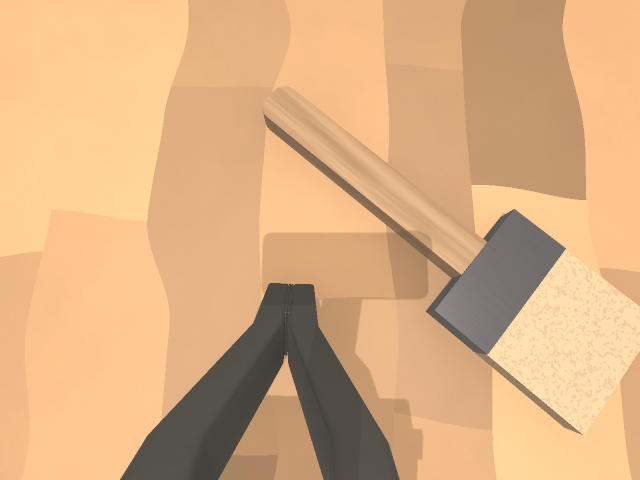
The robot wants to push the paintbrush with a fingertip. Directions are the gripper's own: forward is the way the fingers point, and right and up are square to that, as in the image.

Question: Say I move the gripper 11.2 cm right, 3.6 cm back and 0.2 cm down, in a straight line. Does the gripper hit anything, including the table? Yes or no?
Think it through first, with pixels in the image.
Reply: Path of the gripper's tip: [291, 303] to [620, 378]
Height above the table: 0.7 cm to 3.5 cm
Nothing is in the way.
Answer: No

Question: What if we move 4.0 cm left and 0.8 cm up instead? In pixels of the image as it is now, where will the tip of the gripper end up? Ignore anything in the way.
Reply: [191, 283]
